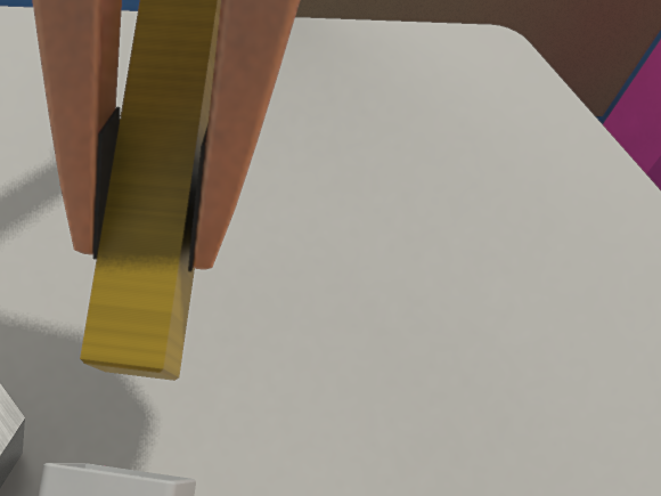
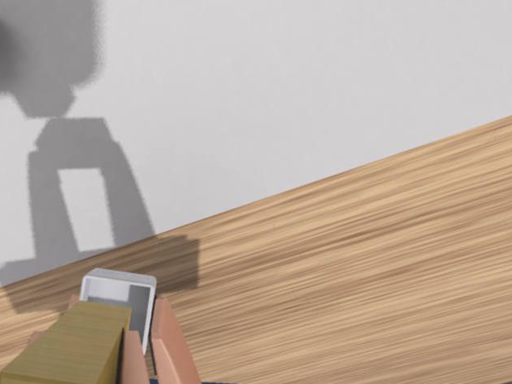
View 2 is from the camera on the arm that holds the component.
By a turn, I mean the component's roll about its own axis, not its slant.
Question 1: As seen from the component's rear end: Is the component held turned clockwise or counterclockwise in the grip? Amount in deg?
clockwise, 8°
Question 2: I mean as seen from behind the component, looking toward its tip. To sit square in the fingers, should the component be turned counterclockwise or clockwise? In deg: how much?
counterclockwise, 8°
